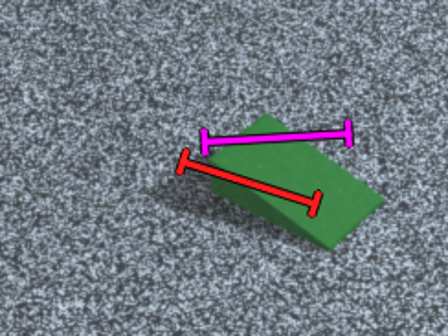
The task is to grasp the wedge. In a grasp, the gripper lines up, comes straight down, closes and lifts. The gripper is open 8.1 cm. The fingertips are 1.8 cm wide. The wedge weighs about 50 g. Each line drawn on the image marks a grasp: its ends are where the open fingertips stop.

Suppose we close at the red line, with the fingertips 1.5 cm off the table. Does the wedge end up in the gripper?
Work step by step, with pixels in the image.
Open fingertips: (182, 161) and (315, 203)
Way in: clear.
The fingers overlap it by 0.9 cm from their tips.
They meet a corner or a slope.
That's too steep for friction to hold.
Answer: No.
